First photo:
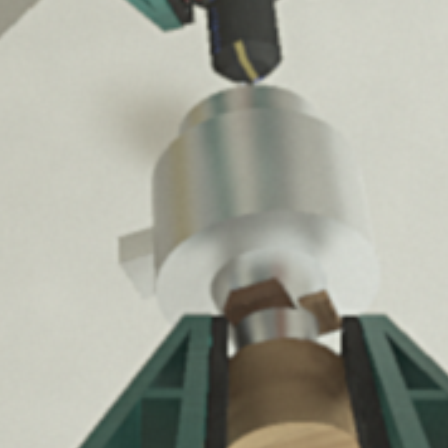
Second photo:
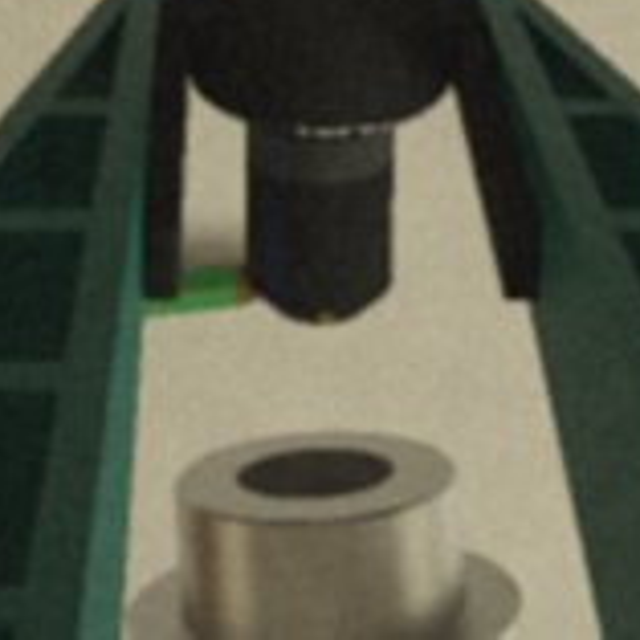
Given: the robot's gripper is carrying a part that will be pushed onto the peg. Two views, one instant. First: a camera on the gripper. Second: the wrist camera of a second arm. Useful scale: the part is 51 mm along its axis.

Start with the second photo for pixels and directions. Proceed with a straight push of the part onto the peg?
Not yet. Tilt the part's back end 4.2° left and 14.1° away from the camera, pivoting on its leading end. Shift the part 0.0023 m away from the camera. Then push it straight on.

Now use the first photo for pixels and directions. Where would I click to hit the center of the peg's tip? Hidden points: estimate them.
(247, 72)

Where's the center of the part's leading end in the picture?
(249, 136)

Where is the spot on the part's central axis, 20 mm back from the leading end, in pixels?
(263, 246)

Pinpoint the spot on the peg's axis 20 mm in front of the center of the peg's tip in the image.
(262, 193)

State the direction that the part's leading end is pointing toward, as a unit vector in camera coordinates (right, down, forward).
[-0.09, -0.66, 0.75]

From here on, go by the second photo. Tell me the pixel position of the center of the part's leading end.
(314, 472)

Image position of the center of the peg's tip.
(319, 302)

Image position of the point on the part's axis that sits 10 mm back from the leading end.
(324, 617)

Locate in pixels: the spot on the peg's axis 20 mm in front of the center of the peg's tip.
(317, 557)

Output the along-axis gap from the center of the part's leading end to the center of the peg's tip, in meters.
0.0119

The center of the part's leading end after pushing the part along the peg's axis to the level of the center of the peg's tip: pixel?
(315, 317)

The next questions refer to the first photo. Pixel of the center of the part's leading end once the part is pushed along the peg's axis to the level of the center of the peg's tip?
(241, 65)

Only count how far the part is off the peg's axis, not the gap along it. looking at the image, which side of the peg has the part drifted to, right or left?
left

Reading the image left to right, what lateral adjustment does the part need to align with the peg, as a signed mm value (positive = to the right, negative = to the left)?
+0.8 mm
